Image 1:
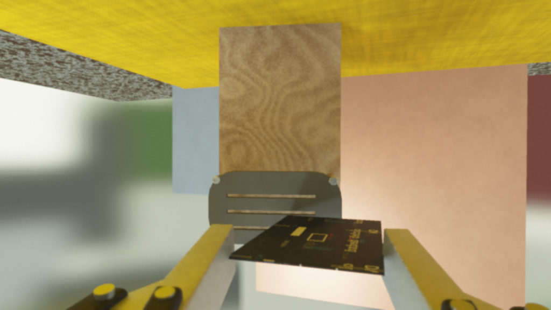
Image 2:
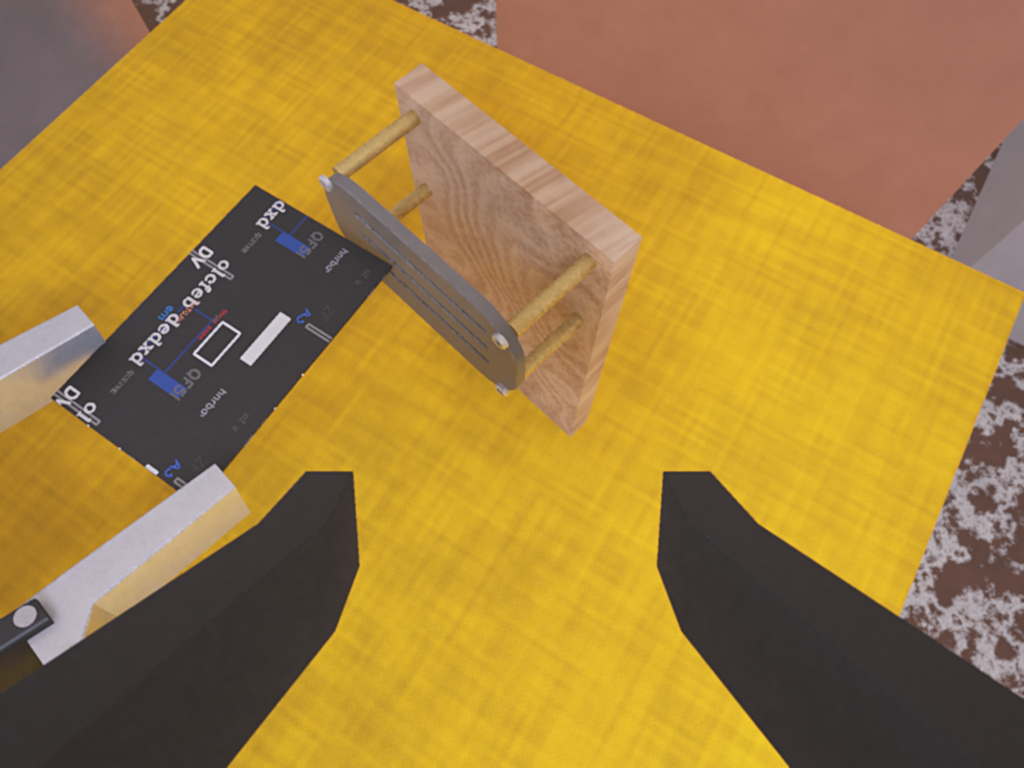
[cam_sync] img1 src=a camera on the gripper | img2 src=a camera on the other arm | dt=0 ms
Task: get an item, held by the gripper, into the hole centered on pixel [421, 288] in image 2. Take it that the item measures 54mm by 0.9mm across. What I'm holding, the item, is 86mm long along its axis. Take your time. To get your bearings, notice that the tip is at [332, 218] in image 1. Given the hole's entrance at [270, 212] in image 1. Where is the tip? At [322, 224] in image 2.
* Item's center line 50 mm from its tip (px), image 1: [317, 239]
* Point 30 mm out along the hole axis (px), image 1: [263, 222]
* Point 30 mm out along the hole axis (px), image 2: [344, 353]
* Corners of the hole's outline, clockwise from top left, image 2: [361, 232], [485, 345], [486, 348], [363, 235]
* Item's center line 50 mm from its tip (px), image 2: [211, 348]
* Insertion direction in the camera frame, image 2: [0.71, -0.66, 0.27]
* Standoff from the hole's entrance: 7 mm
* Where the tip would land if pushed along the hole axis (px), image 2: [339, 211]
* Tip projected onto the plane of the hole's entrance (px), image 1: [331, 216]

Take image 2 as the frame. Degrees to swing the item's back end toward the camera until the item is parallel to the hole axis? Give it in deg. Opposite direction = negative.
-6

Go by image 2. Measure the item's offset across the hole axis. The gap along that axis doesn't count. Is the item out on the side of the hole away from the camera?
Yes

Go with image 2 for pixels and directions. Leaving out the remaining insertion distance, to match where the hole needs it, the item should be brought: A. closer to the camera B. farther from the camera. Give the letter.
A

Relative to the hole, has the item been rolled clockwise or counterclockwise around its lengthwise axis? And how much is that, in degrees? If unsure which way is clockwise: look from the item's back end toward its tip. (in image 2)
0°

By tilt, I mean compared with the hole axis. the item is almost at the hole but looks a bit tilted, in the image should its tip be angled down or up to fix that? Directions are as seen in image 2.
its tip should be angled down.

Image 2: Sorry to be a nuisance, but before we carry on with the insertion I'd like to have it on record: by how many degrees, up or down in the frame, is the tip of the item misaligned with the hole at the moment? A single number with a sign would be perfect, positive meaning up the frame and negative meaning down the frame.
+10°
